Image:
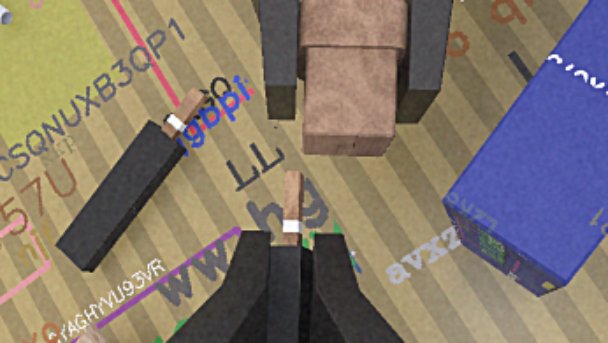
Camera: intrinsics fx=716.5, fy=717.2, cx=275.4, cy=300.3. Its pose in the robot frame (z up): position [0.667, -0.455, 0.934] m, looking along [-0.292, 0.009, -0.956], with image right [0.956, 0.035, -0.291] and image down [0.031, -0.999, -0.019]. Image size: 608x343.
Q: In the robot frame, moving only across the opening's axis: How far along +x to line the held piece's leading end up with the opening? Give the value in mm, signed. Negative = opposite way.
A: 9.3
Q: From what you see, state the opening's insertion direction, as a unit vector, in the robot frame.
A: [0.00, 1.00, 0.00]
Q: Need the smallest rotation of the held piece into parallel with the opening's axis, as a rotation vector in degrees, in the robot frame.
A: [0, 0, 0]
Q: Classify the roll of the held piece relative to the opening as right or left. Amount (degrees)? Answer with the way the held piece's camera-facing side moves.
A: Unclear from this view: probably between 30° left and 8° right. I'd look again from closer, or from another side.
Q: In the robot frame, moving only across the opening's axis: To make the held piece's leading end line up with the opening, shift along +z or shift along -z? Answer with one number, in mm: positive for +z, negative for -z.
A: -2.2
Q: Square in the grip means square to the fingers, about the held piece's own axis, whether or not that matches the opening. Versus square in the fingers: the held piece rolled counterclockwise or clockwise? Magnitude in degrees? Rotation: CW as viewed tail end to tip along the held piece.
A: Unclear from this view: somewhere between 18° clockwise and 20° counterclockwise. A closer look or another angle would help.
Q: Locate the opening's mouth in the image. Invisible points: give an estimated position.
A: (345, 146)
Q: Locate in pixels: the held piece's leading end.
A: (295, 172)
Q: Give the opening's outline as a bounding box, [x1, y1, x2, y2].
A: [335, 143, 355, 149]
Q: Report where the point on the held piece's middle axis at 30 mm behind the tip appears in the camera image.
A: (289, 327)
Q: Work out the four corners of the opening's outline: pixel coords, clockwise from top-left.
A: (337, 143), (355, 143), (353, 149), (335, 148)
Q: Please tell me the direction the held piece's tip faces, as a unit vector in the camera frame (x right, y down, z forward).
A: [0.04, -1.00, 0.01]
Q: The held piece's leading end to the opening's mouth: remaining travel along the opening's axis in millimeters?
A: 5.3 mm
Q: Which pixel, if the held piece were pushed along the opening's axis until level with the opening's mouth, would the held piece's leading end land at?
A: (296, 145)
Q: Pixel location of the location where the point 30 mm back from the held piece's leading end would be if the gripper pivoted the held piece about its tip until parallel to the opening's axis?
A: (289, 327)
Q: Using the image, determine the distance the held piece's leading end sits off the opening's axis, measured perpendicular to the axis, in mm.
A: 9.6 mm
